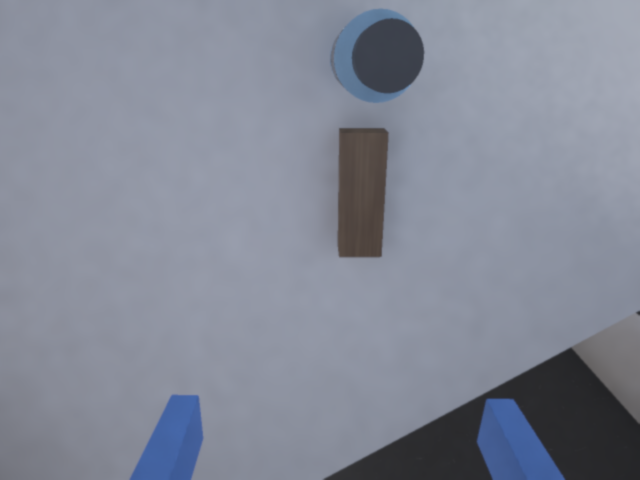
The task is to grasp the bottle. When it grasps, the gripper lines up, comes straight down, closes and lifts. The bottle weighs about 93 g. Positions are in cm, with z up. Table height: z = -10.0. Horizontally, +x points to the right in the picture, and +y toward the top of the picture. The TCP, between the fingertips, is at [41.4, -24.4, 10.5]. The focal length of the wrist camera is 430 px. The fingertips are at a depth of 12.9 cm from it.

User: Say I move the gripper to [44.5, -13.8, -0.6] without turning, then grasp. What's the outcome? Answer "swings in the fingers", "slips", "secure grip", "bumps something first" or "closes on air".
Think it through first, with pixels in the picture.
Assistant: Open fingertips: [308, 40] and [497, 46]
Their height above the table: 9.4 cm
Way in: clear.
The fingers overlap it by 2.0 cm from their tips.
Width at the pads: 3.0 cm
Once gripped, the pads press on it head-on.
Weight: about 93 g
Center of mass: [370, 57], 0.6 cm horizontally from the middle of where it's gripped
The pads can hold that.
Answer: secure grip

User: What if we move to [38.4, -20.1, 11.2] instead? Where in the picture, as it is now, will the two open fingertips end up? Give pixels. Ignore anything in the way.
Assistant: [49, 307] and [394, 313]

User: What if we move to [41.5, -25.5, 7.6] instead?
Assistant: [227, 383] and [453, 386]

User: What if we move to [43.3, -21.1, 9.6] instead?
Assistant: [261, 306] and [551, 311]

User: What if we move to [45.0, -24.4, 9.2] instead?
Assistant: [321, 388] and [577, 391]

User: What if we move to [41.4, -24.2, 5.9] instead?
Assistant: [229, 324] and [441, 328]
